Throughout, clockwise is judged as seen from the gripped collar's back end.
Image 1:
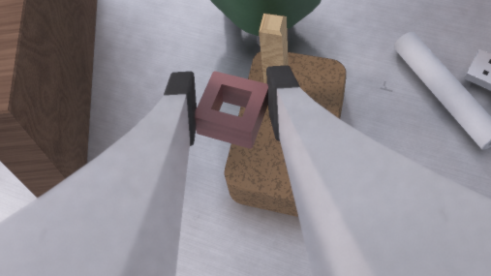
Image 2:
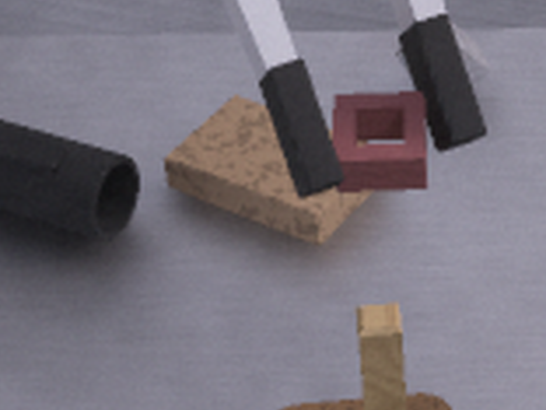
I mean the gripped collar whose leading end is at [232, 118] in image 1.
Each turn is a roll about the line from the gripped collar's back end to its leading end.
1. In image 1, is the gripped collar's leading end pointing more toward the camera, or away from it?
Away
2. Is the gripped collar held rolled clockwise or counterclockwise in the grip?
Clockwise
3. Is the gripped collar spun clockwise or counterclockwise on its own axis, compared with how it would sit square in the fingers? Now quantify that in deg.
Clockwise, 22 deg
